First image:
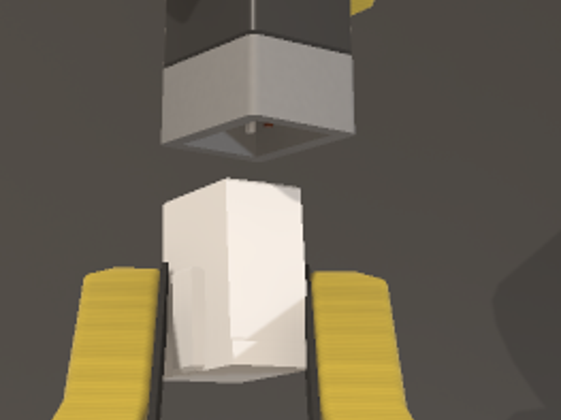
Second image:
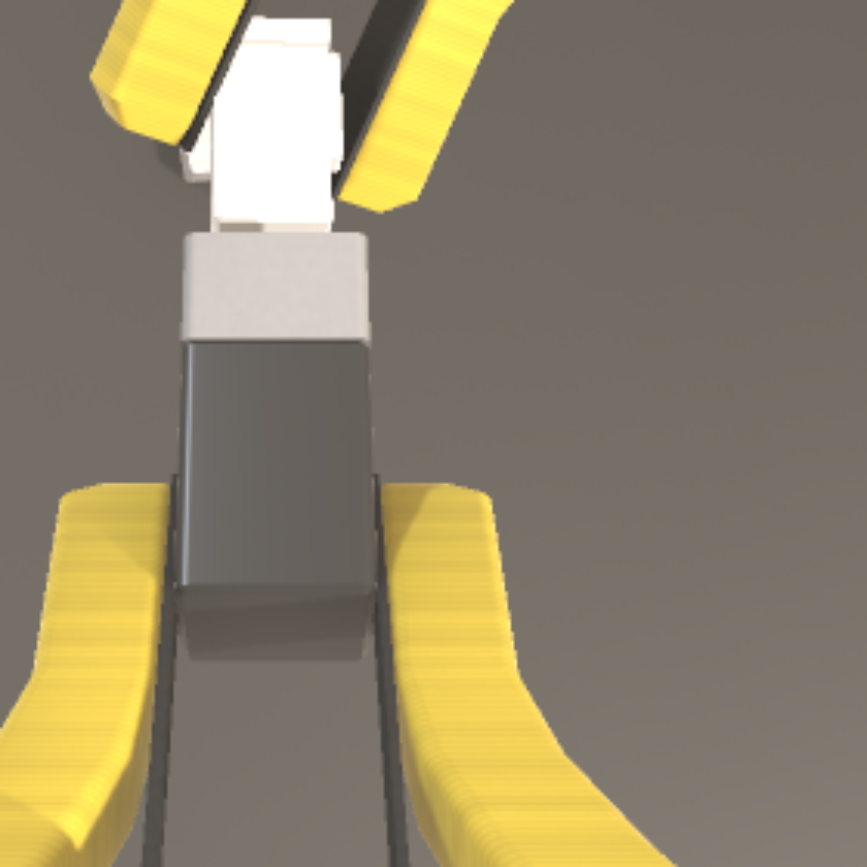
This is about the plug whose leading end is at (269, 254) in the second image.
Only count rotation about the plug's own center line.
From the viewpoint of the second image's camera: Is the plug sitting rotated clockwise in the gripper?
no
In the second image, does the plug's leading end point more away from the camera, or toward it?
toward
